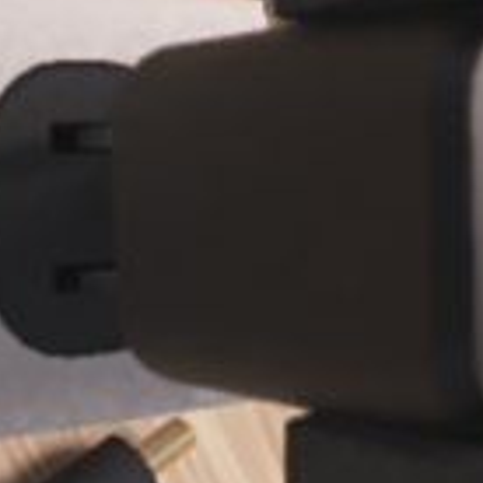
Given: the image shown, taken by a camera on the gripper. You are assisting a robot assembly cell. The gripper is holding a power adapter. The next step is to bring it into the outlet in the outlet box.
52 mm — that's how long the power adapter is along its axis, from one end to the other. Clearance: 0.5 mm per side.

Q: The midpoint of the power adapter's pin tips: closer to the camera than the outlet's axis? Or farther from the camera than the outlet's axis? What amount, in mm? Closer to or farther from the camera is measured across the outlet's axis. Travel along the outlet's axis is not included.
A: 0.4 mm farther
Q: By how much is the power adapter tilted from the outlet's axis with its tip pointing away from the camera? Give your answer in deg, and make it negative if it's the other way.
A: 0
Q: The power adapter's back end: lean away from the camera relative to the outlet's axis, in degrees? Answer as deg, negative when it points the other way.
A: 0
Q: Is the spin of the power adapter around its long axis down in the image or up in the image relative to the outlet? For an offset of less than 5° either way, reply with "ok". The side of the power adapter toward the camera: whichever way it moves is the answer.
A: ok
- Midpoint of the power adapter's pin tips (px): [107, 208]
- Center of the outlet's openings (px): [90, 208]
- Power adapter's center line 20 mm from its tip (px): [242, 211]
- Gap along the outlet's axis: 2.2 mm
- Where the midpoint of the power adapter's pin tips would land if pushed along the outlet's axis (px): [94, 208]
